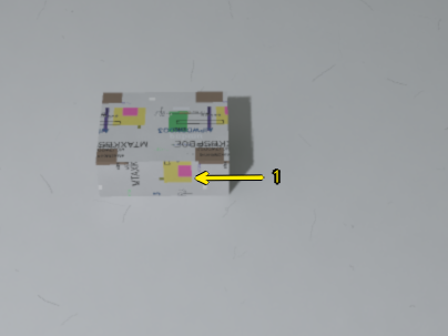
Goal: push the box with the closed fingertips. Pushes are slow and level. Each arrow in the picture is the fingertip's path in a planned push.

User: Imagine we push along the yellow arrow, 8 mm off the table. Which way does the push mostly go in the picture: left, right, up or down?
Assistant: left

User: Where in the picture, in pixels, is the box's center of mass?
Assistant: [164, 143]

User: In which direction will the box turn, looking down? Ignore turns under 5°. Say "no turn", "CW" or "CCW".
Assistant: CW
